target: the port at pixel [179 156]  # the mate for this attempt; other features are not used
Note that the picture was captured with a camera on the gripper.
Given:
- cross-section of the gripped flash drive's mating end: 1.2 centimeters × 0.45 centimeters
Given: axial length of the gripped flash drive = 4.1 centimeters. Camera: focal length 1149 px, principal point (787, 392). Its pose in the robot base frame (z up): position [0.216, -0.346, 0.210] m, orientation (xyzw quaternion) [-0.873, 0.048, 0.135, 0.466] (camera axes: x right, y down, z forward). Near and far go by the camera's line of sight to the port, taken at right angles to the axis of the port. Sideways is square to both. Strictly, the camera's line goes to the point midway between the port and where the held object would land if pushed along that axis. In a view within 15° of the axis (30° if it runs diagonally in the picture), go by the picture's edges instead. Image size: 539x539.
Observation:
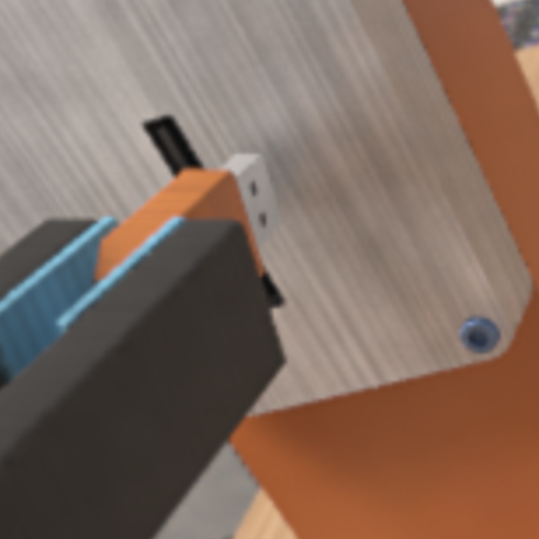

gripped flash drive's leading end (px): (259, 189)
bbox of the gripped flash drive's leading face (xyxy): [234, 153, 283, 223]
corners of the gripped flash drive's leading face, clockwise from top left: (234, 153), (263, 153), (283, 223), (256, 223)
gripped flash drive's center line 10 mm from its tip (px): (232, 216)
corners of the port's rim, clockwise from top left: (143, 124), (171, 115), (215, 187), (187, 195)
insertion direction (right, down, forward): [0.04, -0.56, 0.83]
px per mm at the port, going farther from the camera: 5.1
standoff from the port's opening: 4.3 mm
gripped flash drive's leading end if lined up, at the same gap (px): (166, 167)
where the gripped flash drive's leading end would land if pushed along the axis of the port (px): (270, 178)
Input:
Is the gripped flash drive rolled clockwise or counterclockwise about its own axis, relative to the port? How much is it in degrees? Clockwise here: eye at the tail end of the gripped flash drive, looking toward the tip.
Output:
15° clockwise
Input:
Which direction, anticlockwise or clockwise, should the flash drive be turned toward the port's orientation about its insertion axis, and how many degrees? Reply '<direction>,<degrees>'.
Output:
anticlockwise,15
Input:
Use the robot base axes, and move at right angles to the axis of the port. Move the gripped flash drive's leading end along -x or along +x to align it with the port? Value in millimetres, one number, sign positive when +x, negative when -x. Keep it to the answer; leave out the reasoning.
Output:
-12.5
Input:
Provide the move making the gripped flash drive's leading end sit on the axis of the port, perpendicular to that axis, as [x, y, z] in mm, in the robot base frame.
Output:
[-12.5, 0.0, 7.3]
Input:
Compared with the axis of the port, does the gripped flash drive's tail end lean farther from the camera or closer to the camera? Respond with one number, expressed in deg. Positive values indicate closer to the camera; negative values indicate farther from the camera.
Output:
0
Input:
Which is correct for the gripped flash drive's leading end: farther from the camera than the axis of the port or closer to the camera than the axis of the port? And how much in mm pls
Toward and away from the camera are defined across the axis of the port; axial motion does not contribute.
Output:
9.1 mm closer
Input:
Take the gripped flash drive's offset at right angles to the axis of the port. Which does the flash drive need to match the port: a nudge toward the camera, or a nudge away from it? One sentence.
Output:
It needs a nudge away from the camera.
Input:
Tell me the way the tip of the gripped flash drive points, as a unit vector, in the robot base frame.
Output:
[-0.01, 1.00, 0.00]
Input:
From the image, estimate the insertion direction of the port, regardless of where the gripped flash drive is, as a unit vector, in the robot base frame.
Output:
[0.00, 1.00, 0.00]
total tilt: 0°
